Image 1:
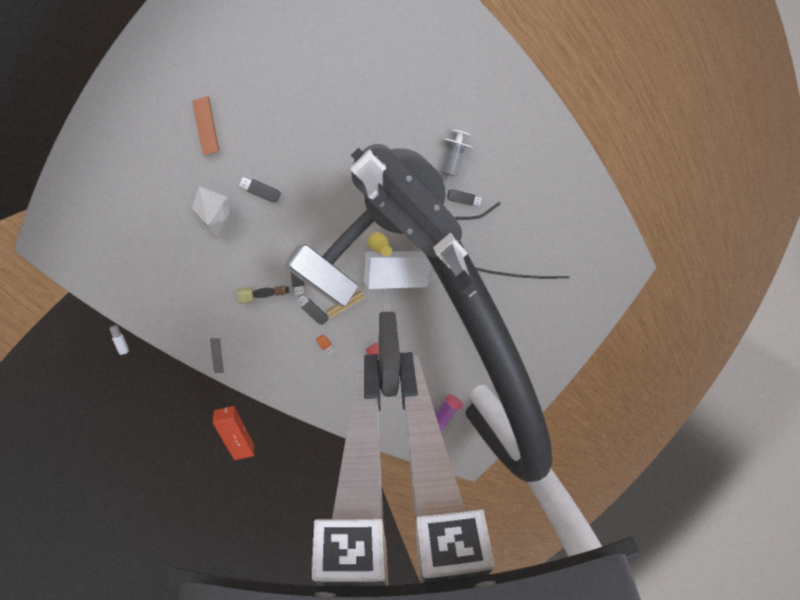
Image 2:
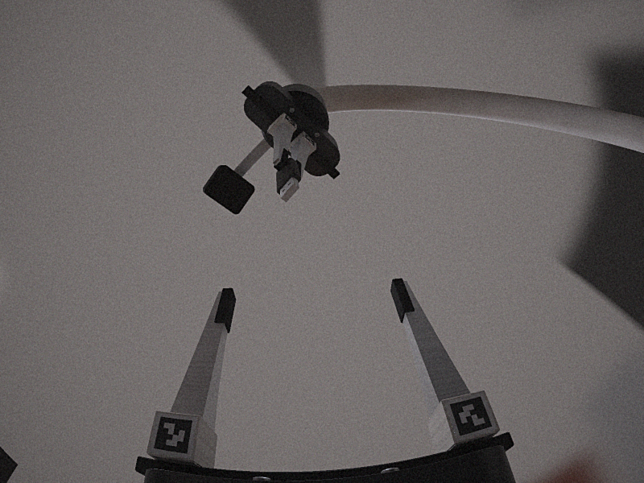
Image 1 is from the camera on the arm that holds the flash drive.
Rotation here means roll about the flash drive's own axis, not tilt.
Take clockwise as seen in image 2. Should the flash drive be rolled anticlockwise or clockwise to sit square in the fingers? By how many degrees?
4° clockwise
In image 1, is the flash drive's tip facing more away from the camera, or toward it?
Away
